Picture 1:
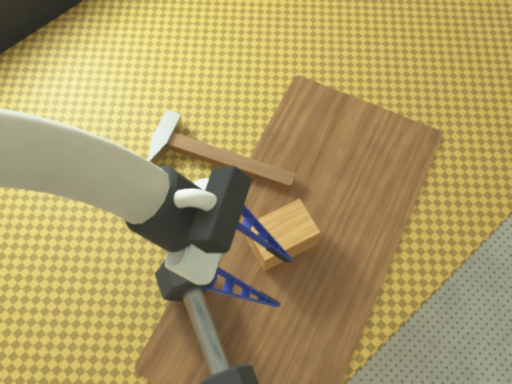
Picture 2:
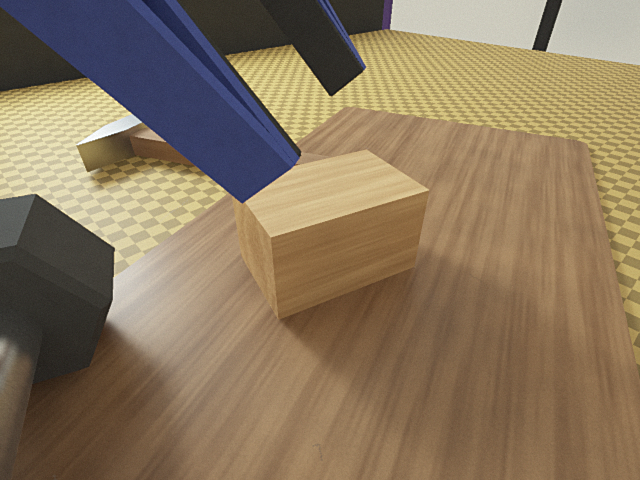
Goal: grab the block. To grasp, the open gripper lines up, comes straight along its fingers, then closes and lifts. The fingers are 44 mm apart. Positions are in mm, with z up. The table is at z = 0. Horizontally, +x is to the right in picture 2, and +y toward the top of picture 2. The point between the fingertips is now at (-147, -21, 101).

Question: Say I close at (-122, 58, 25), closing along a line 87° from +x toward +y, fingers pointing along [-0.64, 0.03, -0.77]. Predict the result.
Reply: A finger hits the block on the way in.
